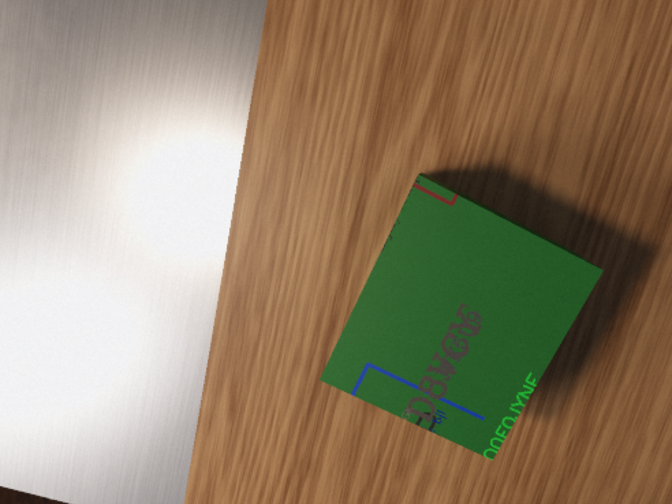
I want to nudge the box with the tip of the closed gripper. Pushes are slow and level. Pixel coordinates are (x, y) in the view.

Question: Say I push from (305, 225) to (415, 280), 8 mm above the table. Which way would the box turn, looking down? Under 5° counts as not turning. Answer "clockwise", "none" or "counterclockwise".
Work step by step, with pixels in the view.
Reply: In the view, it goes mostly right.
The center of mass is at (455, 309). Projected to the push's height, it's at (454, 299).
The push's line passes through the center of mass.
Pushing right, through the center of mass, slides it with almost no turn.
Answer: none
